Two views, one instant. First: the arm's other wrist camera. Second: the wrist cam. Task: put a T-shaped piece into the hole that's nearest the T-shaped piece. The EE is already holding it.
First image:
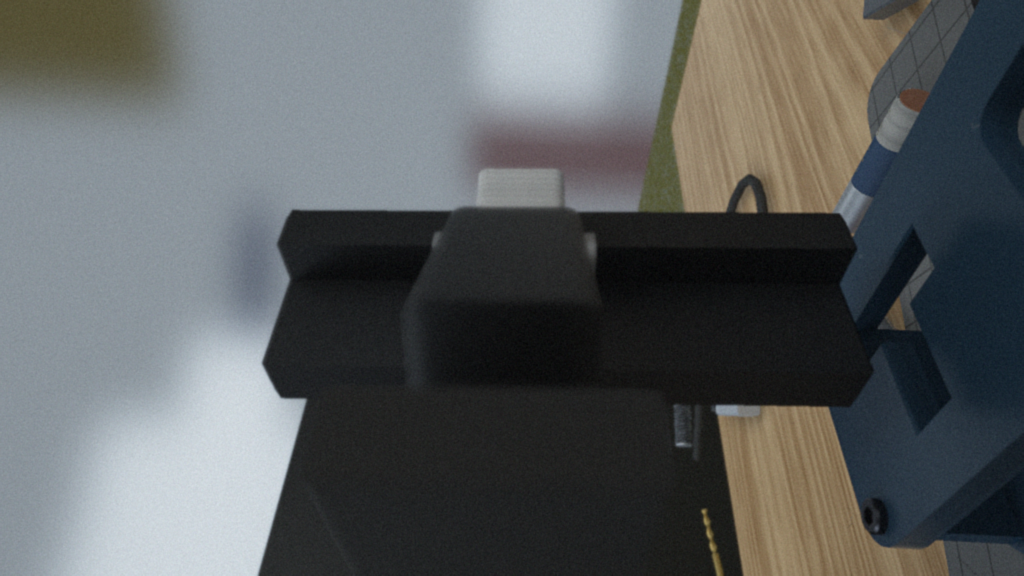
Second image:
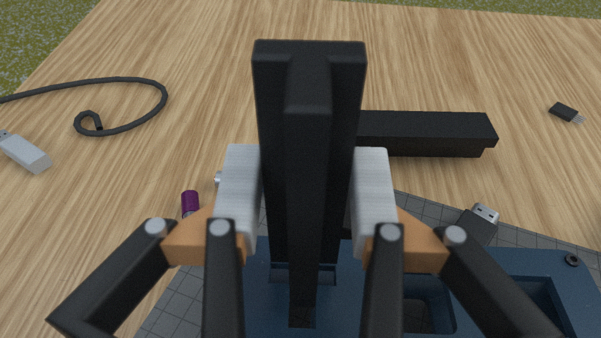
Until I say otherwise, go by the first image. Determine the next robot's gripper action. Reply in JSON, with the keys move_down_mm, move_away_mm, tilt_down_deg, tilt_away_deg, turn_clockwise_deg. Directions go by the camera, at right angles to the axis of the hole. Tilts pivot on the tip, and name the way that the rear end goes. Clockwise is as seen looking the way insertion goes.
{"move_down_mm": 2.6, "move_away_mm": -2.1, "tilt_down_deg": -2, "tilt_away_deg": -1, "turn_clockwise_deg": 0}
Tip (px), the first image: [842, 324]
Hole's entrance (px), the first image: [902, 343]
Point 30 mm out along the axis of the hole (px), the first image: [710, 334]
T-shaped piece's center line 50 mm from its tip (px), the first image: [531, 321]
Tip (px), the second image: [303, 275]
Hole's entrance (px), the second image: [302, 293]
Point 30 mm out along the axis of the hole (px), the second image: [306, 252]
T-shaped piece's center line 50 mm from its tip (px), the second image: [305, 192]
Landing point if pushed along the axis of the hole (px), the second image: [302, 285]
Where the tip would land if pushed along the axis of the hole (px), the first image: [895, 327]
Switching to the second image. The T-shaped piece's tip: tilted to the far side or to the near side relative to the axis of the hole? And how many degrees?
Far side, 1°
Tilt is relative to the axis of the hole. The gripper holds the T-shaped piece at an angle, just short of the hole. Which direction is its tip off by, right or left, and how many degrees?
Right, 2 degrees
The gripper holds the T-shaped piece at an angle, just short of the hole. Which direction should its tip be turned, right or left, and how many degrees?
Left, 2 degrees
